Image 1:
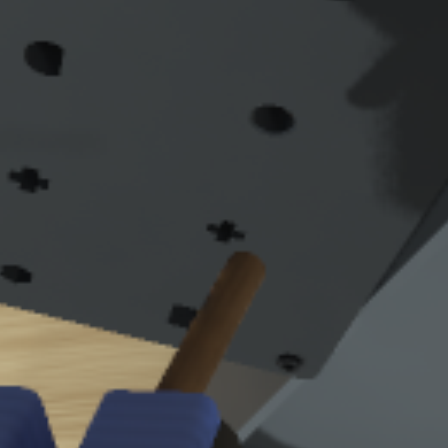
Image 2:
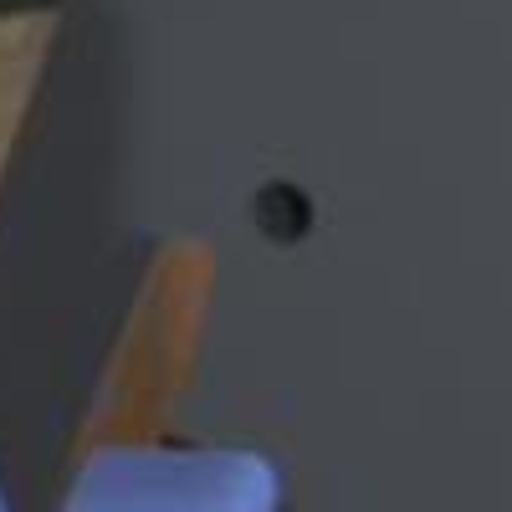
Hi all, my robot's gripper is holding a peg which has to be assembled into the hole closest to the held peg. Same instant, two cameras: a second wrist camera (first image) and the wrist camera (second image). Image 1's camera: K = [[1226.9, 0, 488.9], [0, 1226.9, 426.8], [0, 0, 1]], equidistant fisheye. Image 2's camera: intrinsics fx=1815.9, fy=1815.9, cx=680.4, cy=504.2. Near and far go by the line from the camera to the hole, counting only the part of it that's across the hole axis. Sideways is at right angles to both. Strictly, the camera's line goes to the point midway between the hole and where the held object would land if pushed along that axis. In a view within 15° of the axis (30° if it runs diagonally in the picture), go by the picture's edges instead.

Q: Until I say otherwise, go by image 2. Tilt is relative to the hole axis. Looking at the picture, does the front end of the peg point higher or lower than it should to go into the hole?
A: higher
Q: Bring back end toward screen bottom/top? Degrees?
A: Toward screen top, 20°
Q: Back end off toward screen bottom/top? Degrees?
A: Toward screen bottom, 20°
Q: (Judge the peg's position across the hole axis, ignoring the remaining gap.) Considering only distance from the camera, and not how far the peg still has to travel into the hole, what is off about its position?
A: It is too far from the camera
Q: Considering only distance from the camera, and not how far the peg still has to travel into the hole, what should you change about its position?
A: Move it closer to the camera
